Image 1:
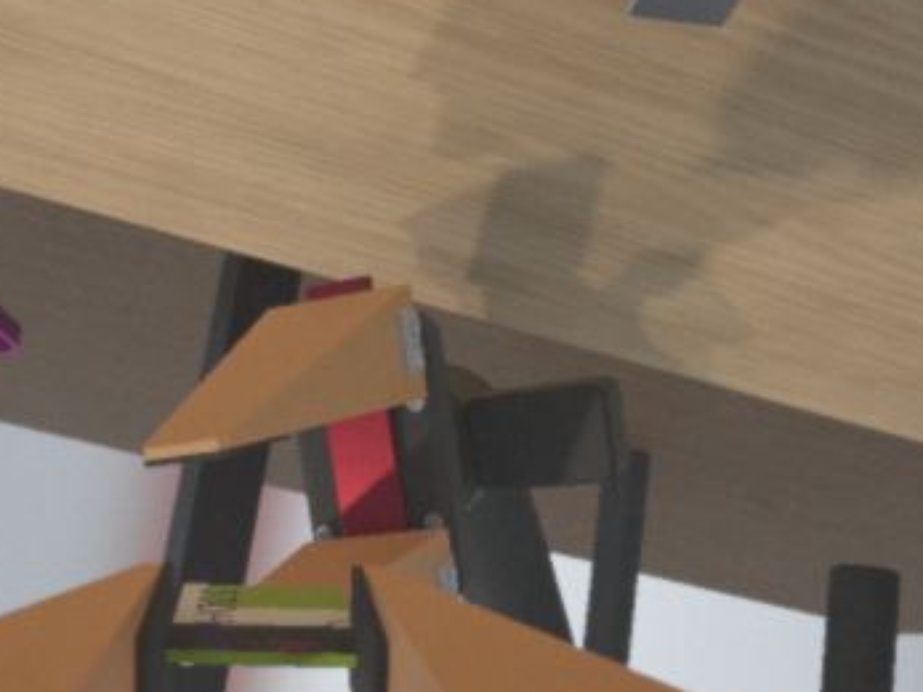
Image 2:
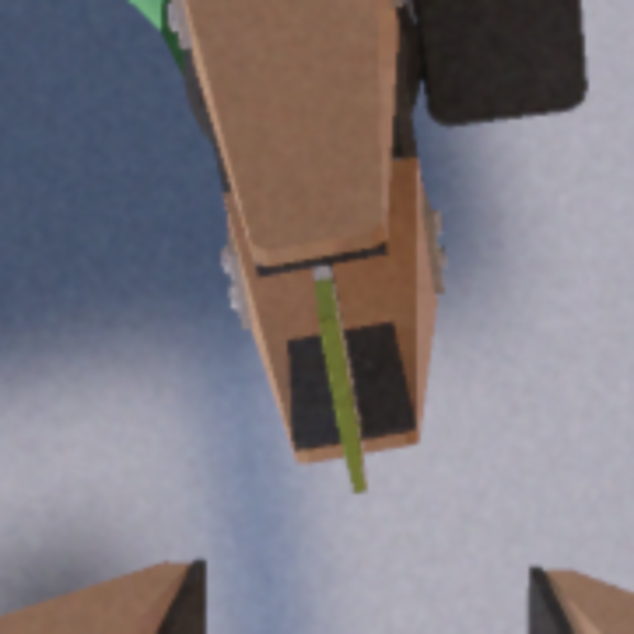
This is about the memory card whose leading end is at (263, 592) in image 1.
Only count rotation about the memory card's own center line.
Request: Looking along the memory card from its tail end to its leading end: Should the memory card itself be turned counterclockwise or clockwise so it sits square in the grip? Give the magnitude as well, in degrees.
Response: 0 degrees

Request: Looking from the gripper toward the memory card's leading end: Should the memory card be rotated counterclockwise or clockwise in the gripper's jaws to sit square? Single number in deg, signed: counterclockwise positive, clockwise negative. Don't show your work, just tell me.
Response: 0

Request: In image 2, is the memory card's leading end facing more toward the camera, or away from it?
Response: Toward
